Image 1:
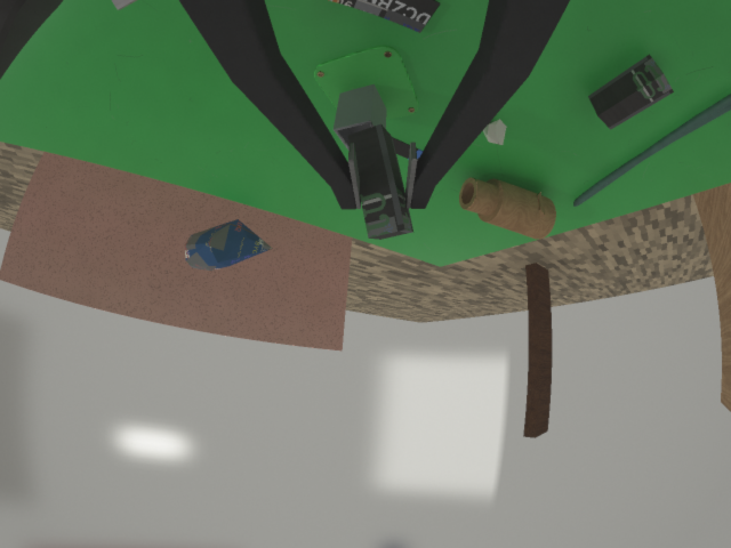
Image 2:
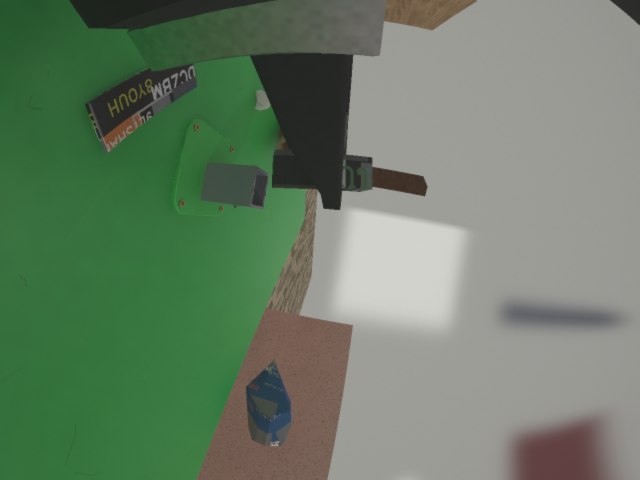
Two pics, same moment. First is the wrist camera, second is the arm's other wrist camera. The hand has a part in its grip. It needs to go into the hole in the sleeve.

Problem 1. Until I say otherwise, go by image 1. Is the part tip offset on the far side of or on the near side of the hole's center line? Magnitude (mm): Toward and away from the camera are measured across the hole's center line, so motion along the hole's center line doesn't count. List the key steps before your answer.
Image 1: leading end at (370, 135), hole at (359, 137)
Image 2: leading end at (273, 169), hole at (260, 189)
Let g be the gap along the axis, d the offset away from image 1's camera, and s the offset to the right in image 1
s ≈ 5.8 mm
In image 1 it looks -1.8 mm out along the axis: 0.75 g + 0.66 d - 0.01 s = -1.8
In image 2 it looks -11.3 mm across the axis (down is positive): 0.52 d - 0.85 s = -11.3
Solving: g = 8.5 mm, d = -12.3 mm
Final answer: 12.3 mm to the near side
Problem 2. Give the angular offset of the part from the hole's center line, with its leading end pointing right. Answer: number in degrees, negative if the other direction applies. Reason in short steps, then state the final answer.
Leading end at (370, 135)
50 mm back along its center line: (390, 228)
If it were straight, that would be at (363, 221)
The difference has a component of 29.9 px right
At about 2.17 px/mm, that's 29.9 / 2.17 = 13.8 mm
Its back end leans asin(13.8 / 50) = 16° that way, so its leading end points left
Final answer: -16
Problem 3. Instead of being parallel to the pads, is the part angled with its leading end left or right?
left
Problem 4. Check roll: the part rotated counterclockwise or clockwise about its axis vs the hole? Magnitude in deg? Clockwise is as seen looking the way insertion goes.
1 degree counterclockwise
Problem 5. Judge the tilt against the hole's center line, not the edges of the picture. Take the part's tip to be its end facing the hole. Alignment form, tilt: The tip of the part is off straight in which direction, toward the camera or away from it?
The tip is off straight by 15° toward the camera.
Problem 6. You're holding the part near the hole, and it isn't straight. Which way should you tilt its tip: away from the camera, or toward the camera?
away
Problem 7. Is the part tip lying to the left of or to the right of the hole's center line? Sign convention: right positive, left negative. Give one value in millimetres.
5.8
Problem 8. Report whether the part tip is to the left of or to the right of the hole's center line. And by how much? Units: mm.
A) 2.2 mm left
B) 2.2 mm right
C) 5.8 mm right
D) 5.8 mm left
C
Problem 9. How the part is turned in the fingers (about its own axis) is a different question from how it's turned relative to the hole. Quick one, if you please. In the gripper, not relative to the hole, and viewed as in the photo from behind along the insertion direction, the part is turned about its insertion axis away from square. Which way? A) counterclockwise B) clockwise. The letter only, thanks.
A
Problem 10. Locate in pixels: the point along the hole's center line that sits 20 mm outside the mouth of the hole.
(356, 165)
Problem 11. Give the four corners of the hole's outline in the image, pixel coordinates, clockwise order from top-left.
(337, 131), (368, 123), (380, 144), (351, 150)
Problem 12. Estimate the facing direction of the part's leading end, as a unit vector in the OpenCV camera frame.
[-0.19, -0.98, 0.00]
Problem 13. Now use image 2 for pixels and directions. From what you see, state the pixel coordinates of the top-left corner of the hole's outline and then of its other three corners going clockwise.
(257, 170), (268, 176), (263, 206), (252, 203)
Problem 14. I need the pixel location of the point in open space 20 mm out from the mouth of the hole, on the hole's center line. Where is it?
(294, 193)
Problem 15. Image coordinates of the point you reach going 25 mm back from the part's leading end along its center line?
(318, 171)
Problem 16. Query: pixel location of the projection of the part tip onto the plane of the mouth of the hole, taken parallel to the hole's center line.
(258, 168)
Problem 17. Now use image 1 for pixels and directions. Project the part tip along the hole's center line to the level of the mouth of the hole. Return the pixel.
(371, 124)
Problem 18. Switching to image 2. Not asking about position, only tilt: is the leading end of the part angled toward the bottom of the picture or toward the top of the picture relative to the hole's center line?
down
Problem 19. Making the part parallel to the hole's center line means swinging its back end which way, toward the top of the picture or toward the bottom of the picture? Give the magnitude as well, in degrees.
5 degrees down
